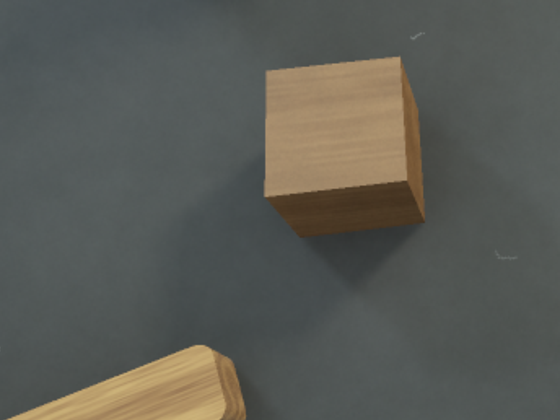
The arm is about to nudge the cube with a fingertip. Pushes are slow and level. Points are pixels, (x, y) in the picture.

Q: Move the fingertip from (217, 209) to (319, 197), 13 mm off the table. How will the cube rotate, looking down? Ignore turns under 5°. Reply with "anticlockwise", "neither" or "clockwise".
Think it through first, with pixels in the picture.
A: In the picture, it goes mostly right.
The center of mass is at (348, 149). Projected to the push's height, it's at (353, 158).
The push's line passes below the center of mass.
Pushing right, below the center of mass, turns it counterclockwise.
Answer: anticlockwise
